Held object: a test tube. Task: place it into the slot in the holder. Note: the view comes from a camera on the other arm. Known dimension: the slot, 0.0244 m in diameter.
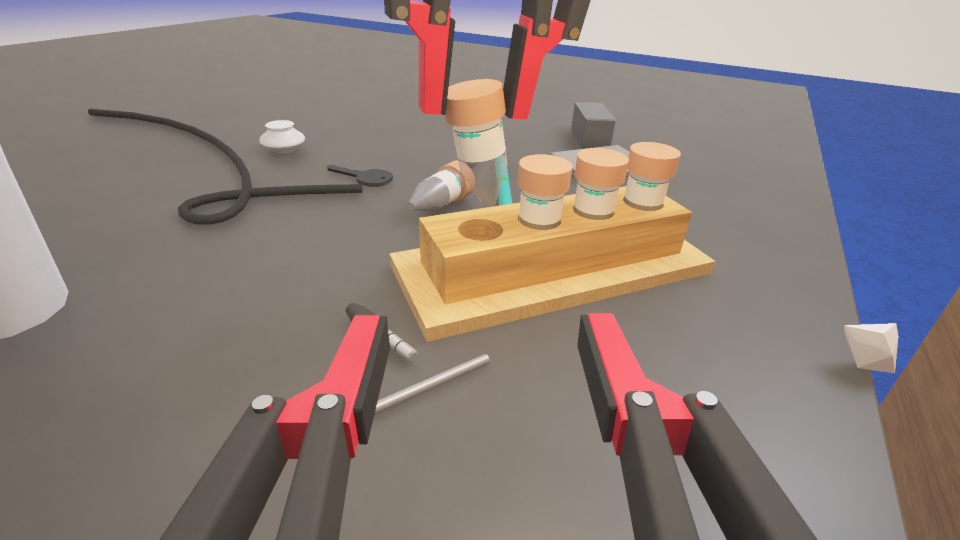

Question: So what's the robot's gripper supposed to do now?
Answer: Tilt the test tube's top 10.6 degrees right and 2.6 degrees away from the camera, pivoting on its tip. Move the test tube 4.2 mm left and 4.0 mm away from the camera. Then guide it straight in.
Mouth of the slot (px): x=480, y=229
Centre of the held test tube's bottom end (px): x=489, y=204
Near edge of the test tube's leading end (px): x=489, y=207
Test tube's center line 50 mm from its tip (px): x=474, y=109
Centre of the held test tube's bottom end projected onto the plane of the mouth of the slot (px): x=488, y=233
